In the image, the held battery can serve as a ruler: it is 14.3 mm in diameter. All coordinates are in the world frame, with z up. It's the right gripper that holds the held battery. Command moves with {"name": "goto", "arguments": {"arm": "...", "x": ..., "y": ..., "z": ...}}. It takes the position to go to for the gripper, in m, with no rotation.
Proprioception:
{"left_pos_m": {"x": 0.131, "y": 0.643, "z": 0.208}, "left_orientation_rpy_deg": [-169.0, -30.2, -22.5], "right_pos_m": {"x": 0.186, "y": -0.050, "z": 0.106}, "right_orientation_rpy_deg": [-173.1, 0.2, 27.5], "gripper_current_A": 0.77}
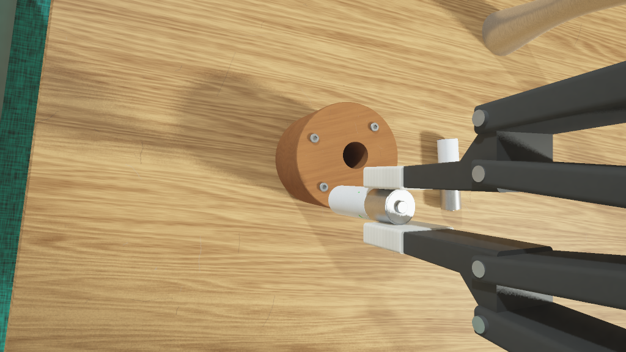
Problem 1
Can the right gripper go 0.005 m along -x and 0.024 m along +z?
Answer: {"name": "goto", "arguments": {"arm": "right", "x": 0.181, "y": -0.050, "z": 0.130}}

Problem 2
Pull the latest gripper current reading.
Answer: 0.77 A
